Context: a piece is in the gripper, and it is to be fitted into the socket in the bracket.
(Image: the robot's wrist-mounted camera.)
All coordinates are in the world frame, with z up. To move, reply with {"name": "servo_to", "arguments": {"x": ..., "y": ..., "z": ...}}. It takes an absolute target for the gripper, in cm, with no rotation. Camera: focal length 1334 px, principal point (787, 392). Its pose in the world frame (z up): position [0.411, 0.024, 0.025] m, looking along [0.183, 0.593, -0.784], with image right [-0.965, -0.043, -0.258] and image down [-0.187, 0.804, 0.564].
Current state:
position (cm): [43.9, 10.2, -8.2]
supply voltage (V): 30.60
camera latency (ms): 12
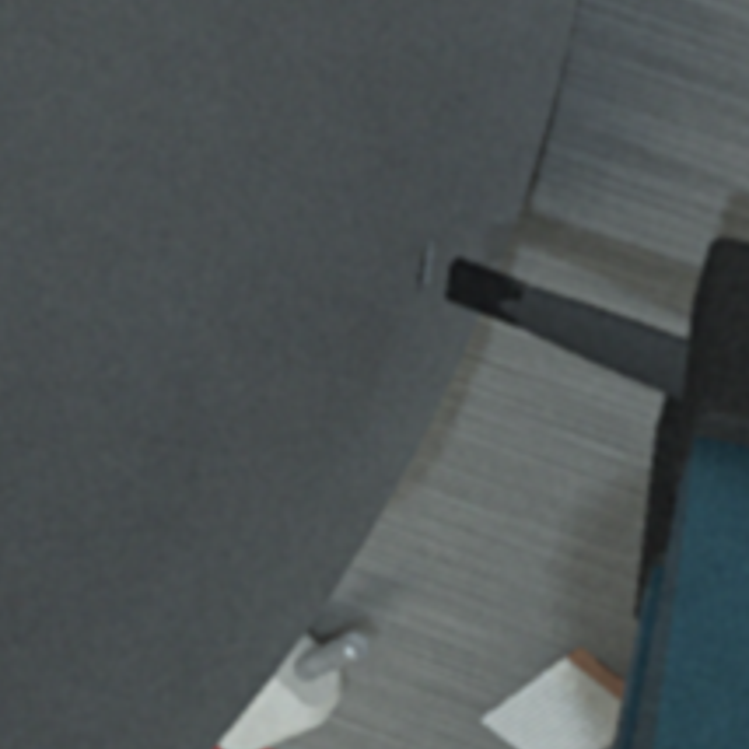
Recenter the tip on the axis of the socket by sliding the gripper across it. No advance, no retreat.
{"name": "servo_to", "arguments": {"x": 43.9, "y": 10.2, "z": -8.2}}
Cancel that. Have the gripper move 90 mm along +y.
{"name": "servo_to", "arguments": {"x": 43.9, "y": 19.2, "z": -8.2}}
